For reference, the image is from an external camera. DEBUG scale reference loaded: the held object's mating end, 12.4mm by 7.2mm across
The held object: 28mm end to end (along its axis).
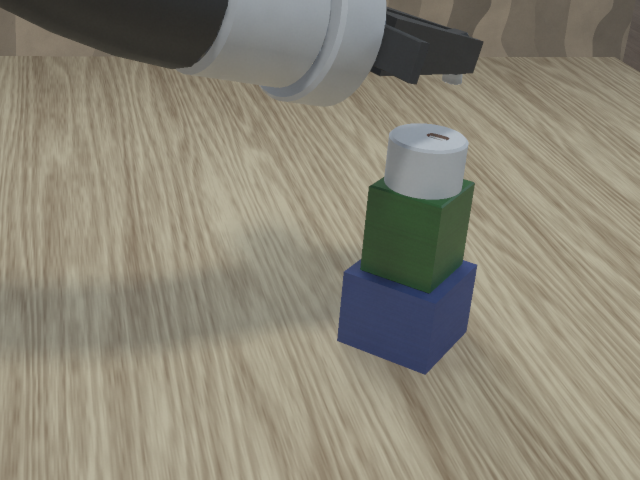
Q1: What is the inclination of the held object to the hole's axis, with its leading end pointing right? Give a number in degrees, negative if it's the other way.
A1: 3
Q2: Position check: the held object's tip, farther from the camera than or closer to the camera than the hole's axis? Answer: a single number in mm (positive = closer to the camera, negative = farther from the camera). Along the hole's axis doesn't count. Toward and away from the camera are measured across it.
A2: -10.0
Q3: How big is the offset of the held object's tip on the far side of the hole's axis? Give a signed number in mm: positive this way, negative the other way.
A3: 10.0
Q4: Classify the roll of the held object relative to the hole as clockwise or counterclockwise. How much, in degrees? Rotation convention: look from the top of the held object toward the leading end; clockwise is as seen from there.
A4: Clockwise, 25 degrees
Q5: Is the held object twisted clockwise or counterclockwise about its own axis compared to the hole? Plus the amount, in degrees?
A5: Clockwise, 25 degrees
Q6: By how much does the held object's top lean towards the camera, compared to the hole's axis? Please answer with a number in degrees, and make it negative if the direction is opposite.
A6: -1
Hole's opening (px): (437, 136)
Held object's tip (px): (451, 82)
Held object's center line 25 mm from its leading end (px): (455, 36)
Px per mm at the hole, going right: 1.8
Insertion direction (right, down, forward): [-0.07, 0.89, 0.45]
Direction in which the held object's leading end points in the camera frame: [-0.03, 0.90, 0.43]
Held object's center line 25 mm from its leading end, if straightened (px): (457, 37)
